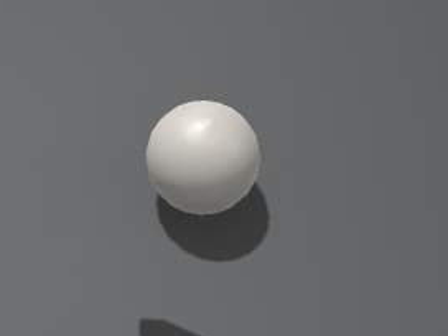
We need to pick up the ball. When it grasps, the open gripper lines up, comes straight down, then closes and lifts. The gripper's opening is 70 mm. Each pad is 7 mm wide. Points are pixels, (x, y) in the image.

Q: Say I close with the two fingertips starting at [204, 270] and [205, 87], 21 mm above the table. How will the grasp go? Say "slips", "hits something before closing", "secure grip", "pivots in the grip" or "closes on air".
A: secure grip
